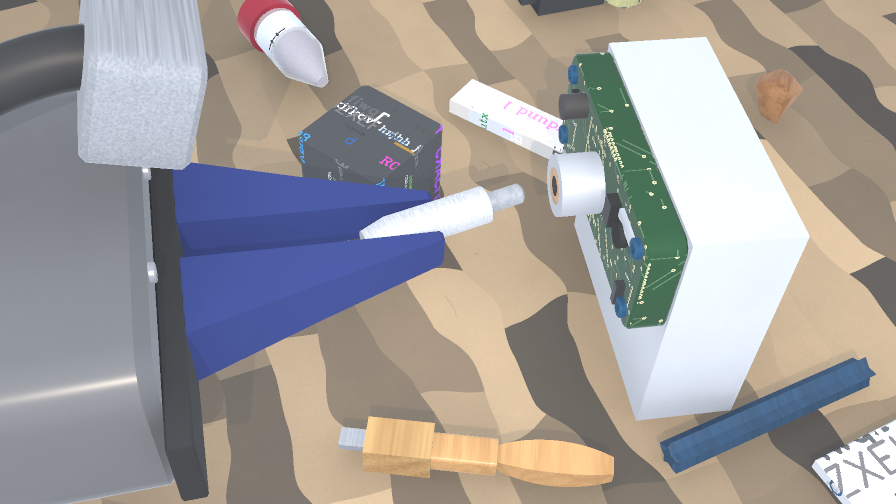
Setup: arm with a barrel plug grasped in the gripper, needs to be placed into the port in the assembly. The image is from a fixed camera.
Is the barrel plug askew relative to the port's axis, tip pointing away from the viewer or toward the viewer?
Away

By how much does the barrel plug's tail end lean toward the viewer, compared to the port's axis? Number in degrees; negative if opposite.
9.6

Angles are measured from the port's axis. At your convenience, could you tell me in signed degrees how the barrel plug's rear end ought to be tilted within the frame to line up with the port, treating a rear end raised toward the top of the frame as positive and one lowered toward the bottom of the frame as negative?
+12.4°

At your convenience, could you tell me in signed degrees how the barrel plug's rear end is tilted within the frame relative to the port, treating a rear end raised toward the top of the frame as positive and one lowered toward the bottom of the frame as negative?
-12.4°

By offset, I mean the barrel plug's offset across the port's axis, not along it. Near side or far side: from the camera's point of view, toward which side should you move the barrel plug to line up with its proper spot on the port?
Far side

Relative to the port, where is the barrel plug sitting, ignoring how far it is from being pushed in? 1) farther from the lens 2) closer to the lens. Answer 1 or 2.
2

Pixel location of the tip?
[521, 192]

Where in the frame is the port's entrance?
[554, 185]

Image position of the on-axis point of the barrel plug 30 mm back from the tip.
[419, 225]

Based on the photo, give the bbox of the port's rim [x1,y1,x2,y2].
[552, 175, 557, 196]

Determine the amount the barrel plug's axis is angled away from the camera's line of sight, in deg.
69.3 degrees

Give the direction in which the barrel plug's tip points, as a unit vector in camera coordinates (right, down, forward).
[0.91, -0.30, 0.27]

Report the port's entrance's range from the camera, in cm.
28.1 cm

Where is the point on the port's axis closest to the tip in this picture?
[516, 188]

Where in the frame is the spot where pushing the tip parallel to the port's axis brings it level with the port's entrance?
[560, 189]
